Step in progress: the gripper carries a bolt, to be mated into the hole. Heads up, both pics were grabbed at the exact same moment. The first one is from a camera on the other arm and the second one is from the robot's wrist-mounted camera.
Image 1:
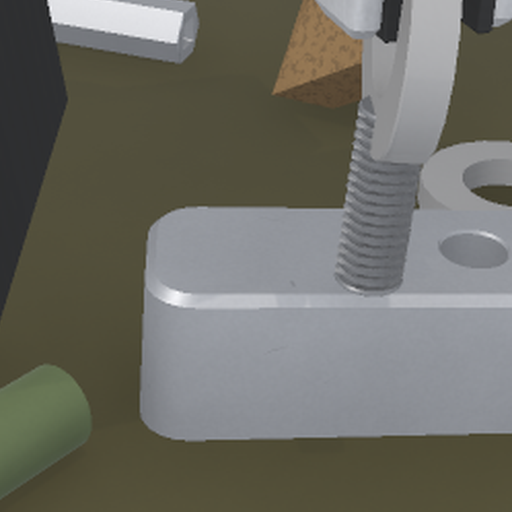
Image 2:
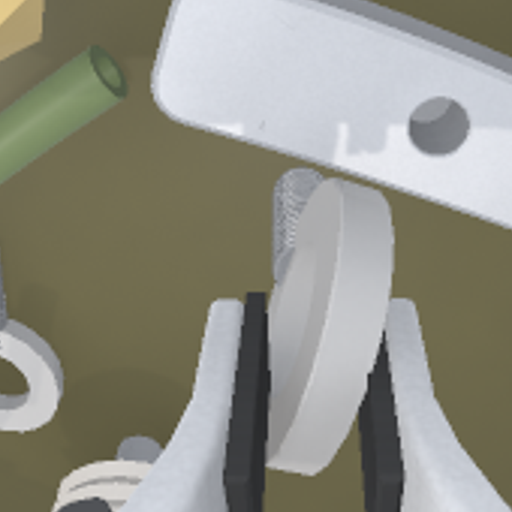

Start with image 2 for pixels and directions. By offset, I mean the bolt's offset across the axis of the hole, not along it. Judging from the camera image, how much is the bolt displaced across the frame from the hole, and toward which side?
25.7 mm toward the left
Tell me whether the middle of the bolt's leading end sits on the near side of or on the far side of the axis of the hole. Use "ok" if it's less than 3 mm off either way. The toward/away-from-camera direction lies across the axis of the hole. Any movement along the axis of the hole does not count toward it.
Far side
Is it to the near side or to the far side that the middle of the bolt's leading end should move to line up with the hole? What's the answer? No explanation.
Near side
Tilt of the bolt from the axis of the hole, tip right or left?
Left
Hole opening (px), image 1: (474, 248)
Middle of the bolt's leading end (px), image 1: (368, 279)
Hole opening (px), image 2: (439, 128)
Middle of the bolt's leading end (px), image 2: (301, 192)
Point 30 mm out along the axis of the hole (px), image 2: (474, 202)
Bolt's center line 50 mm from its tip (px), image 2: (316, 384)
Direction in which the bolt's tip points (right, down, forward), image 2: [-0.08, -0.61, 0.79]
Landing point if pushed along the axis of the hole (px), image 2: (302, 179)
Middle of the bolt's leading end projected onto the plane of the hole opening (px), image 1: (364, 312)
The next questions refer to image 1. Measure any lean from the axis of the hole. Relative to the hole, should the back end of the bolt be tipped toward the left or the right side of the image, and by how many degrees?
Toward the left side, 2.5 degrees
